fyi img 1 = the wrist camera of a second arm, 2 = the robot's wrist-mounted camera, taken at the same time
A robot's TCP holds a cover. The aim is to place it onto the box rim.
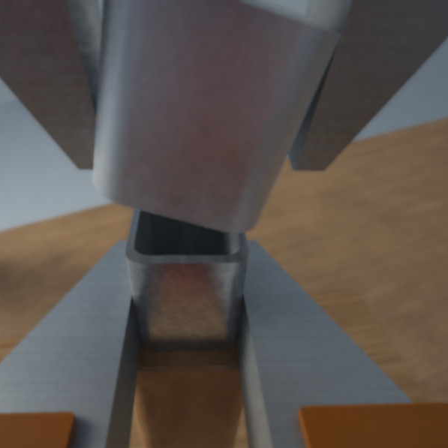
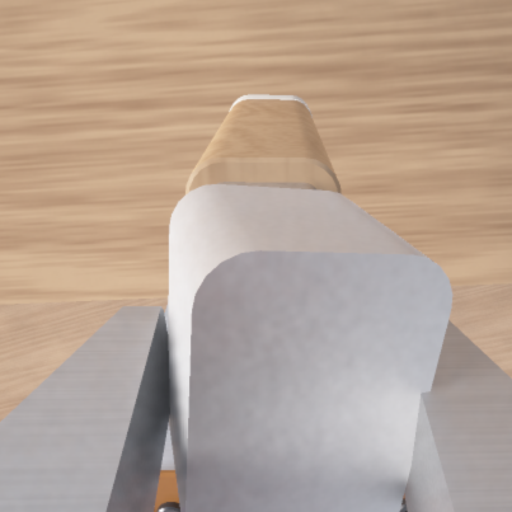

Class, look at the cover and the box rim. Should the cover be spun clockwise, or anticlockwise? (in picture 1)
anticlockwise

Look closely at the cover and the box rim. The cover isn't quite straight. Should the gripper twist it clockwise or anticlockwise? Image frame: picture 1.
anticlockwise

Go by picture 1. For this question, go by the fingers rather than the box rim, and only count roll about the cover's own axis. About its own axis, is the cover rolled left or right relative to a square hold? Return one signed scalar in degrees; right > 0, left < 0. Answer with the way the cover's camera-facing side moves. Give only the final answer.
-6.2

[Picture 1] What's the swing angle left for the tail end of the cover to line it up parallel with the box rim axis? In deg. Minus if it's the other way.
13.5

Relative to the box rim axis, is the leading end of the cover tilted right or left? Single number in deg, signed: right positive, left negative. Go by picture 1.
-13.5
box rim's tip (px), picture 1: x=187, y=206
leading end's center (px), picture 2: x=261, y=324
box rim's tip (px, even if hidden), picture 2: x=262, y=324

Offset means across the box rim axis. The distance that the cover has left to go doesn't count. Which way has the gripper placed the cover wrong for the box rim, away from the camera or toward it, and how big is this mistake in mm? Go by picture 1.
Away from the camera, 2.8 mm.

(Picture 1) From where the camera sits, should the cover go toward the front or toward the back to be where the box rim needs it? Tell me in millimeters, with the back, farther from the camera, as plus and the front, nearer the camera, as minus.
-2.8 mm
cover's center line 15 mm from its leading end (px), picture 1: x=213, y=55
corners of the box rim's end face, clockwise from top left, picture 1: x=142, y=168, x=230, y=168, x=251, y=262, x=122, y=263
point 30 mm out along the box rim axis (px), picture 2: x=254, y=477
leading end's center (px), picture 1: x=186, y=163
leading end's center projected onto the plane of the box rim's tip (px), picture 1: x=187, y=197
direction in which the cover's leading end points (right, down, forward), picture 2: [-0.27, -0.47, 0.84]
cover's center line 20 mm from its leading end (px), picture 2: x=307, y=419
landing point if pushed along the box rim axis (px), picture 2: x=262, y=304
